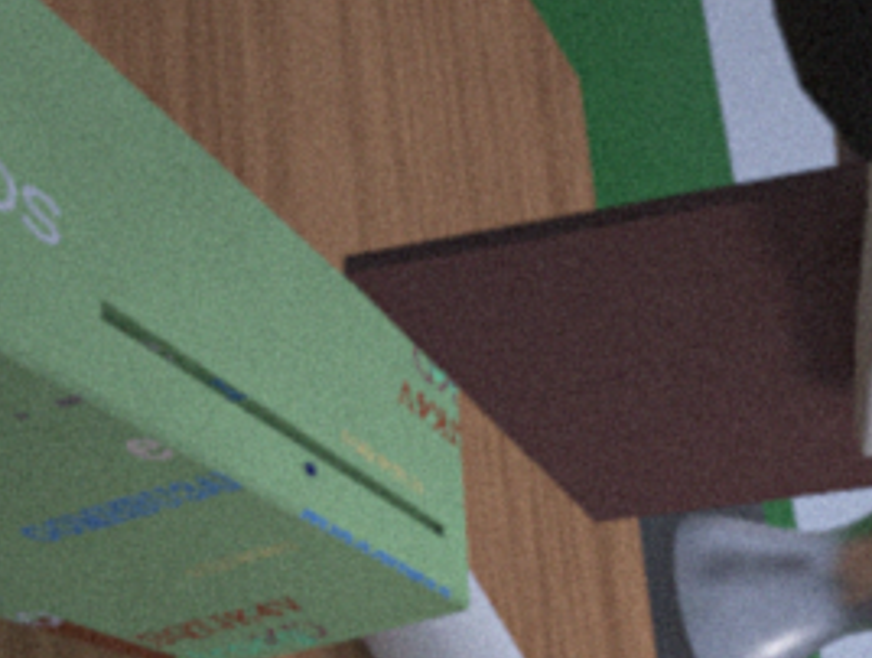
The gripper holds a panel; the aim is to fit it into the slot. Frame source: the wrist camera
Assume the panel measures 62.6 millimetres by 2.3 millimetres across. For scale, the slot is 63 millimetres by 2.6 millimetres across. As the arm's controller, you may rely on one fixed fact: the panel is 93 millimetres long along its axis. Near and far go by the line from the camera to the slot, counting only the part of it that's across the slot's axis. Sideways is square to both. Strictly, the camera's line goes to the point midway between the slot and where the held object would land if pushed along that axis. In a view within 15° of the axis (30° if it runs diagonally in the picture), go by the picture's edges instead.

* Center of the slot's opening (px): (308, 443)
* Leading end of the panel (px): (496, 419)
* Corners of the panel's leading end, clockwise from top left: (344, 258), (593, 509), (593, 522), (343, 277)
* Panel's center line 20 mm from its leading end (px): (635, 398)
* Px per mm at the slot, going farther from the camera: 4.2
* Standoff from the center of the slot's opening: 29.7 mm
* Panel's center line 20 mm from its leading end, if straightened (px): (632, 380)
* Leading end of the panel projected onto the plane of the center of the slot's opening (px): (308, 472)
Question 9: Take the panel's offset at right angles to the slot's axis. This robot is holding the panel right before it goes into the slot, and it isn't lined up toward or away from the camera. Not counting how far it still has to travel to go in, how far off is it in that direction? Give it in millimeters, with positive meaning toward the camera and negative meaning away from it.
+2.9 mm
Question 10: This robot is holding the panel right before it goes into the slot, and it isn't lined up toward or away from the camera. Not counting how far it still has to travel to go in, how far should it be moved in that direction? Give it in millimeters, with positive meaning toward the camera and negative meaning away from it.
-2.9 mm
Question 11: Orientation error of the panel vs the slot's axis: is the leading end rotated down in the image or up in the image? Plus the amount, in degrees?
6.4° up
